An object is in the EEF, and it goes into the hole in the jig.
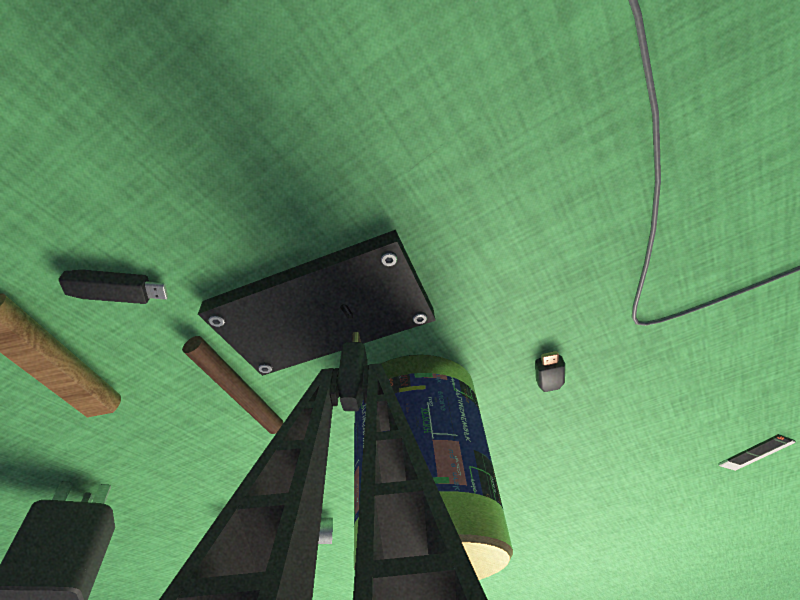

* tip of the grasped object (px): (357, 338)
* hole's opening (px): (347, 311)
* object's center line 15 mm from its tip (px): (353, 370)
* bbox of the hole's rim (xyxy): [340, 304, 353, 318]
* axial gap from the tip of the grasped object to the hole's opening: 15.3 mm
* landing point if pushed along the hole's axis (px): (357, 310)
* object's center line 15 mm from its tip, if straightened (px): (357, 368)
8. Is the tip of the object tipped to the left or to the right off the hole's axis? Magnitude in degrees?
5° right
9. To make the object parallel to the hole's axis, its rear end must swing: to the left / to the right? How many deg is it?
5° right
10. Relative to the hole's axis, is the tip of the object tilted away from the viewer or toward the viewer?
toward
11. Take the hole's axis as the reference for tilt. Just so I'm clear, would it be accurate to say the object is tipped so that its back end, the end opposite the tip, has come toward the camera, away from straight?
No
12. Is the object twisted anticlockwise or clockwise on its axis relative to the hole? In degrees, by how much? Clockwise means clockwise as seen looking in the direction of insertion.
18° clockwise
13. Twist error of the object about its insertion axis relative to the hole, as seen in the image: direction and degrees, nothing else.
clockwise 18°
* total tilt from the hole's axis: 7°
